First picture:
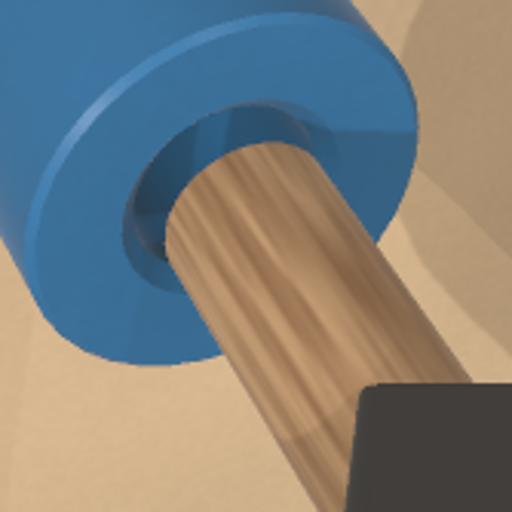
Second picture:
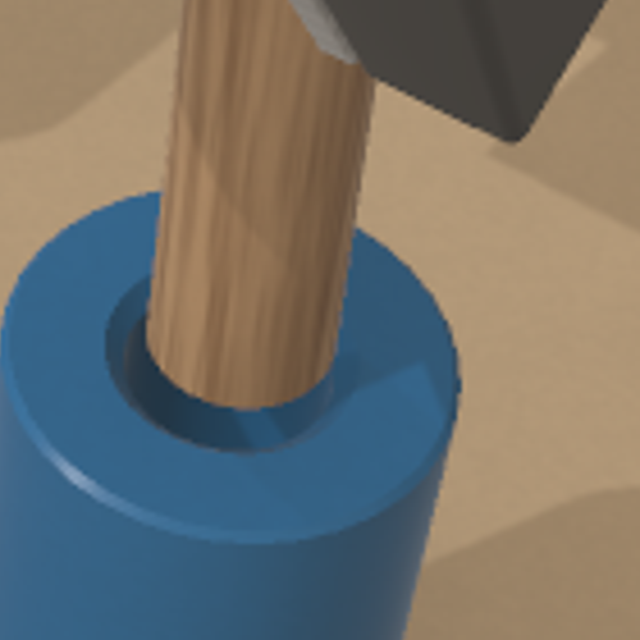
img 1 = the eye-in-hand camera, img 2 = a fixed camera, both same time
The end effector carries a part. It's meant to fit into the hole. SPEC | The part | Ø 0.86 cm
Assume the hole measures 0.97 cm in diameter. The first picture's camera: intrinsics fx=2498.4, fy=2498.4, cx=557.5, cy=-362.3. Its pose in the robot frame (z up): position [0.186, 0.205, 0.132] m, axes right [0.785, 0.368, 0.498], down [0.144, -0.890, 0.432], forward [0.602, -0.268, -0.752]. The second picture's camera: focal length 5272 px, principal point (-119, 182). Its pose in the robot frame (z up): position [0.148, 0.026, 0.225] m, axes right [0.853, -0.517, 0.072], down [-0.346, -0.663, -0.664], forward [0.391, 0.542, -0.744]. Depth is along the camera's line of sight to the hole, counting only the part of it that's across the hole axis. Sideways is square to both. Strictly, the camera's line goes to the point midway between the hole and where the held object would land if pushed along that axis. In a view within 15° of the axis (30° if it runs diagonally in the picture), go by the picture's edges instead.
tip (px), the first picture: (247, 216)
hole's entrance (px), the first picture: (232, 198)
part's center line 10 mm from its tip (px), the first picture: (330, 345)
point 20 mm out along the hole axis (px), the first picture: (417, 475)
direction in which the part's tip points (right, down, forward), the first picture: [-0.48, -0.41, 0.78]
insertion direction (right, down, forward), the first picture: [-0.50, -0.43, 0.75]
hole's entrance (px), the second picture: (231, 354)
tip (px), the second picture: (241, 334)
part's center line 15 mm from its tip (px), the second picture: (271, 110)
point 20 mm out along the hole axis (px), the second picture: (288, 52)
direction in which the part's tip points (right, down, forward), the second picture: [-0.03, 0.67, 0.75]
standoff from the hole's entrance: 1.3 mm
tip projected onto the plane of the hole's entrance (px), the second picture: (238, 353)
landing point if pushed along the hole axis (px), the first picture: (236, 200)

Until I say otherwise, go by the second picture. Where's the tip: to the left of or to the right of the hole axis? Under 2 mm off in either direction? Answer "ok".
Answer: ok

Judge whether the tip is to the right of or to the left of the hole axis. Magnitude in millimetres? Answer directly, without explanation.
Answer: 0.3 mm right
